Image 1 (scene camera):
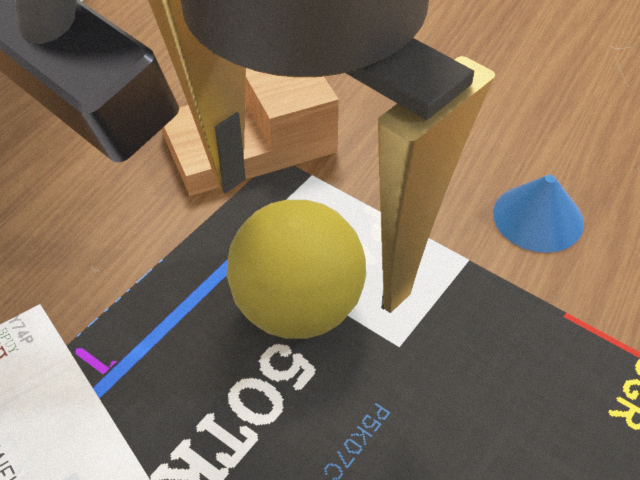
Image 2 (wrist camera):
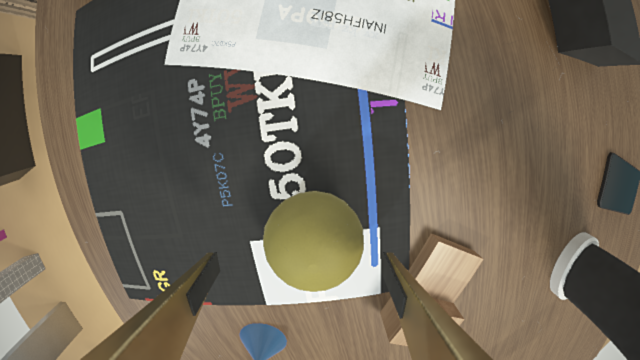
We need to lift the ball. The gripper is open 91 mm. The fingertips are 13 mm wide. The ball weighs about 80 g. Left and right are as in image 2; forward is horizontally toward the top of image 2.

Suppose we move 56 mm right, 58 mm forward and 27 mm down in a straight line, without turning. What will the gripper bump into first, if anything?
Nothing
